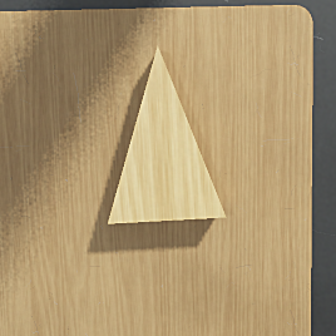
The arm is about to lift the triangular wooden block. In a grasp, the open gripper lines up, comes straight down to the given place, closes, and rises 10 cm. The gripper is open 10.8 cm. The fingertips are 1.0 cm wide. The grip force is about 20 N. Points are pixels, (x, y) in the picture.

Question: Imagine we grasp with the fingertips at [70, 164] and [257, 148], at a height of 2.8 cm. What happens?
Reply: The fingers miss it, and close on air.
